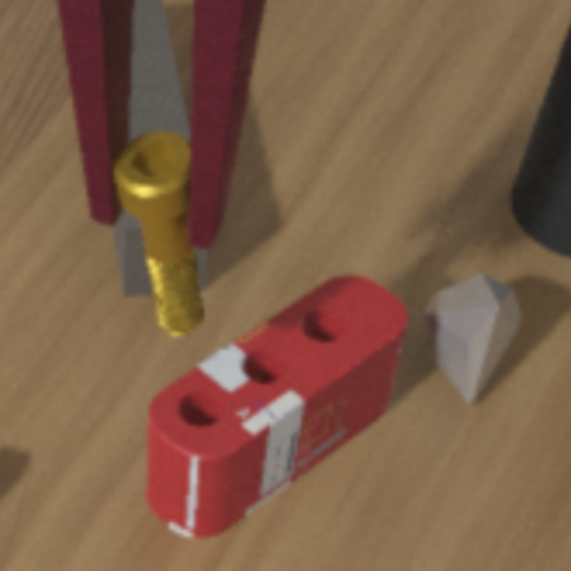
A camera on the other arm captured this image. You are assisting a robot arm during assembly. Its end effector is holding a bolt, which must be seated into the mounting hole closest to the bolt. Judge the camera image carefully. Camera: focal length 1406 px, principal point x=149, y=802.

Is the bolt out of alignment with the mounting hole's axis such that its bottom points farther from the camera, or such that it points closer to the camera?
farther

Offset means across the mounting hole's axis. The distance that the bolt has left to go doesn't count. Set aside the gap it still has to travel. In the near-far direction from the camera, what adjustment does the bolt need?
Move it nearer the camera.

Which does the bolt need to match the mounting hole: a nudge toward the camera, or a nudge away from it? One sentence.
It needs a nudge toward the camera.

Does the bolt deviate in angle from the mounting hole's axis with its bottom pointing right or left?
right
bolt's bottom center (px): x=181, y=317
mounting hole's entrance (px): x=201, y=408
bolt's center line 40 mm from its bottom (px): x=157, y=174
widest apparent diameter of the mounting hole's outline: 47 px
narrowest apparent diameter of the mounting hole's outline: 35 px
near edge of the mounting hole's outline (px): x=200, y=426
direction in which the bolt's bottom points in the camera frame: [0.14, 0.35, 0.93]
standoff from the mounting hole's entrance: 24.6 mm
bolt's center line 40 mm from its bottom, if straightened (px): x=190, y=153
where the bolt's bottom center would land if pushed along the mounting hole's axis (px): x=177, y=400
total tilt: 12°
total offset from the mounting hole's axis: 5.9 mm
